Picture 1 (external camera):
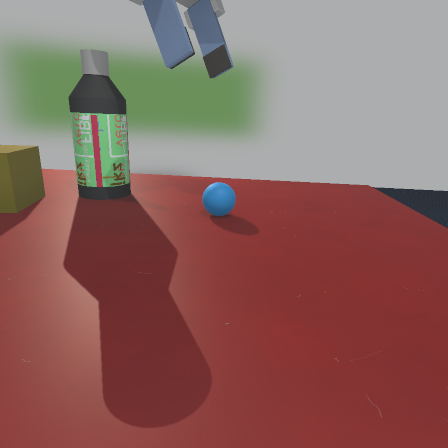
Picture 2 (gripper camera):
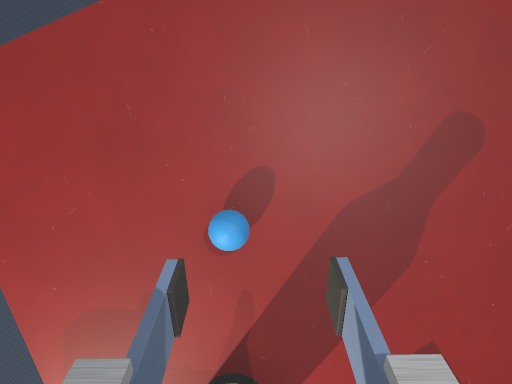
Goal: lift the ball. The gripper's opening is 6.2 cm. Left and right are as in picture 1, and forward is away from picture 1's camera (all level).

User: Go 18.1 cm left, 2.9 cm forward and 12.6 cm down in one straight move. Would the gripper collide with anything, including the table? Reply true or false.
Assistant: true
